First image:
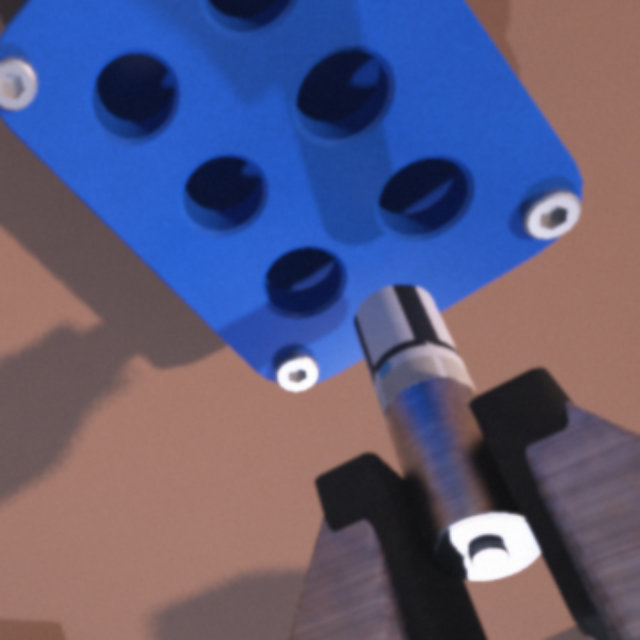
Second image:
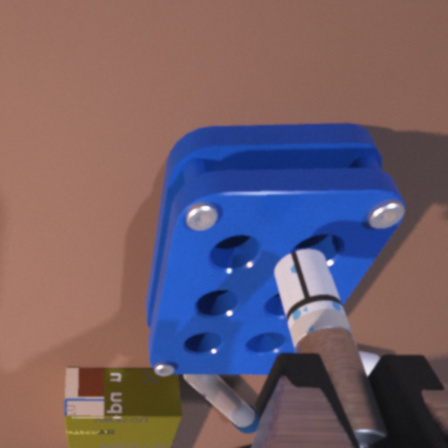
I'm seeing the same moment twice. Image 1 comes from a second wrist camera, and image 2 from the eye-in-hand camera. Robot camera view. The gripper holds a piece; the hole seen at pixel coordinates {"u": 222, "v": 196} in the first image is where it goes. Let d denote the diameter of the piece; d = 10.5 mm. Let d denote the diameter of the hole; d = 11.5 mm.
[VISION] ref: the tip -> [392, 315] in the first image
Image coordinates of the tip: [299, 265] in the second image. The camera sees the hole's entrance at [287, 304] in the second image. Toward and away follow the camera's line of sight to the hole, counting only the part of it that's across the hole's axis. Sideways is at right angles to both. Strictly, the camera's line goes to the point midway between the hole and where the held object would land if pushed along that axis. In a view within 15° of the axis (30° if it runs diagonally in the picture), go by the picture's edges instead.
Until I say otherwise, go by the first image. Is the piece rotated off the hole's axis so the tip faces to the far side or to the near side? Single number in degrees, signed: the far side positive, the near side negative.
-2
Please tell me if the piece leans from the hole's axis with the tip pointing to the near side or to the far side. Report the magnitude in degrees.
Near side, 2 degrees
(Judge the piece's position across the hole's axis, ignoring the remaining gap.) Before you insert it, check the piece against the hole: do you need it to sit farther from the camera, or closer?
Closer
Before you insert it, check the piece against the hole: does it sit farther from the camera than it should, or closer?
Farther
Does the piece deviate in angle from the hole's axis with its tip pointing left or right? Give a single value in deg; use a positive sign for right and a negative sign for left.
-1
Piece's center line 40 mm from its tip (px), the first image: [475, 521]
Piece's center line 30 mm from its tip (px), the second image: [334, 377]
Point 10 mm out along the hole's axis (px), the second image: [295, 333]
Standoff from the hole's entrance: 1.06 cm
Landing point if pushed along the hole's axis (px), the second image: [289, 232]
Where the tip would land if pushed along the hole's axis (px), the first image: [379, 278]
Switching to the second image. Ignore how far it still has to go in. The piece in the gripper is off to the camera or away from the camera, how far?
To the camera, 27.4 mm.
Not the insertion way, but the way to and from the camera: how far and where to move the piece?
27.4 mm farther from the camera
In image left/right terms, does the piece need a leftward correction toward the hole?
Yes
